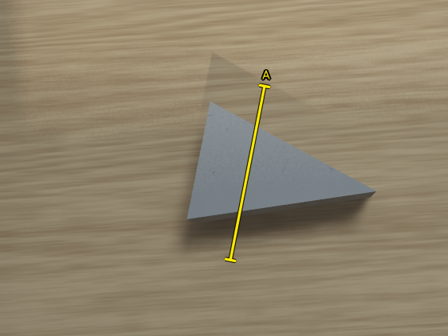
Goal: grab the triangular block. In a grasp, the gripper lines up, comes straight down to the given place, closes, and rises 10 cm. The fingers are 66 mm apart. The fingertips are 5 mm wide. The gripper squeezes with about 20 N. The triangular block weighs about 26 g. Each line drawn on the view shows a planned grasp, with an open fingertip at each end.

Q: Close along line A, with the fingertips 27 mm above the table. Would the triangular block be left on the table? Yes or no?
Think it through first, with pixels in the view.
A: Open fingertips: [230, 259] and [264, 86]
Way in: clear.
Between the pads: nothing. They close 9 mm short of it.
Answer: Yes
